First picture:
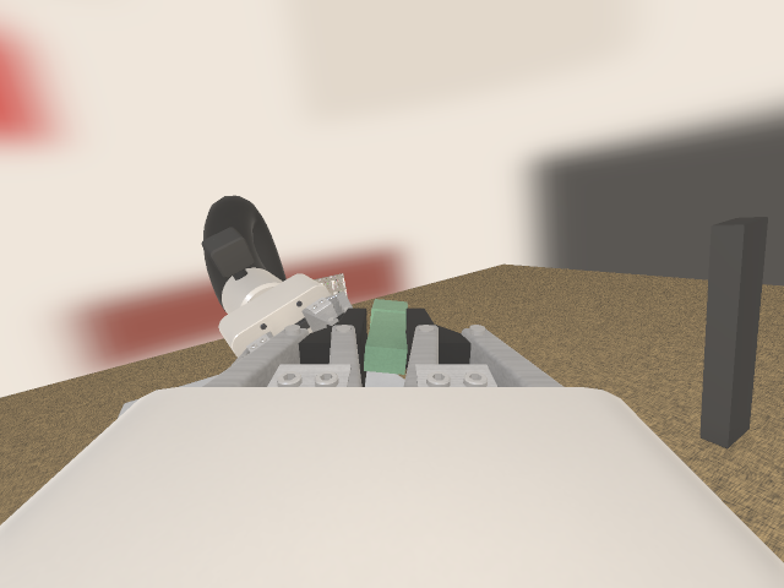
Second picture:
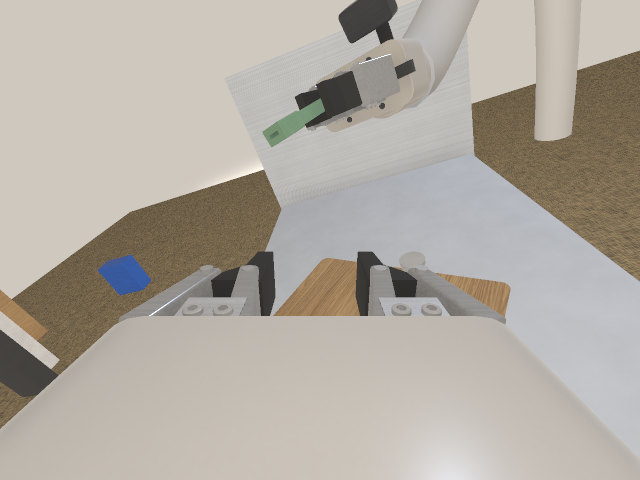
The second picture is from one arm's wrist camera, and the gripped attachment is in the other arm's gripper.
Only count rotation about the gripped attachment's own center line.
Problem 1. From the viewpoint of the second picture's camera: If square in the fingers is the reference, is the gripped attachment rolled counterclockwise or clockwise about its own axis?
counterclockwise

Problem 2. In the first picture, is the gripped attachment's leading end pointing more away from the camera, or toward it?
away

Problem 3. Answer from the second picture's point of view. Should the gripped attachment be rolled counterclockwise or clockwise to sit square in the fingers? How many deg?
clockwise, 5°

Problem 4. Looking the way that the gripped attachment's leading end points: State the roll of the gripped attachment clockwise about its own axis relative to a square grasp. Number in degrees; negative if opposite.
5
